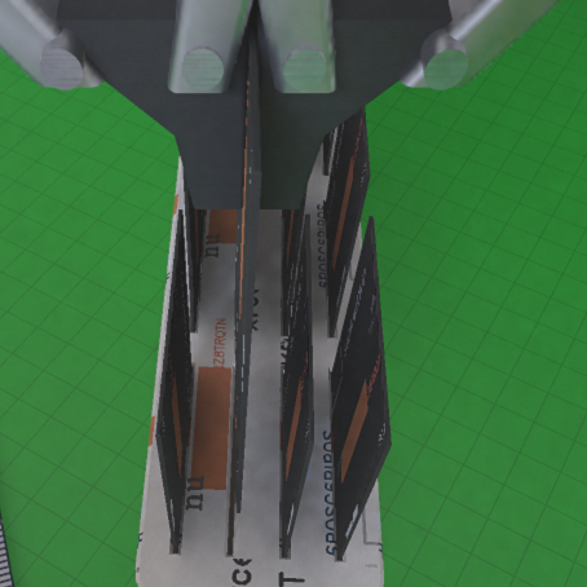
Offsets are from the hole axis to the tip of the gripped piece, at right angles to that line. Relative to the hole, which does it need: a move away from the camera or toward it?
toward

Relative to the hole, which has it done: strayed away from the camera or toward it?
away

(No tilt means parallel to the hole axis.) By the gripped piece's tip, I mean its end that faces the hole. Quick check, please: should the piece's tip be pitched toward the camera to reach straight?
Yes

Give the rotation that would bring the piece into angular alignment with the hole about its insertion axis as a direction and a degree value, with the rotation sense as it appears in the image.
clockwise 2 deg
